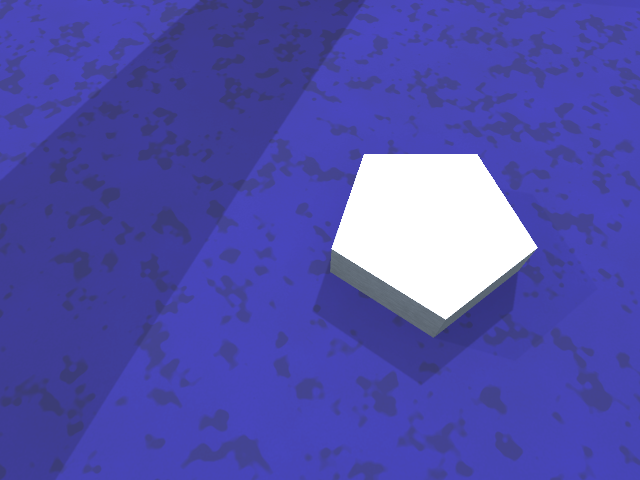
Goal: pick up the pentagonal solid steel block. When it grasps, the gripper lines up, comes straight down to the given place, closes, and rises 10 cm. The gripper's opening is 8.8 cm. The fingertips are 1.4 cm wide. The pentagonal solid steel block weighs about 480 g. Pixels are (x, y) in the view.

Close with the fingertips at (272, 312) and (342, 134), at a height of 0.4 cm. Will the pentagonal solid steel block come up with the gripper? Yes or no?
No
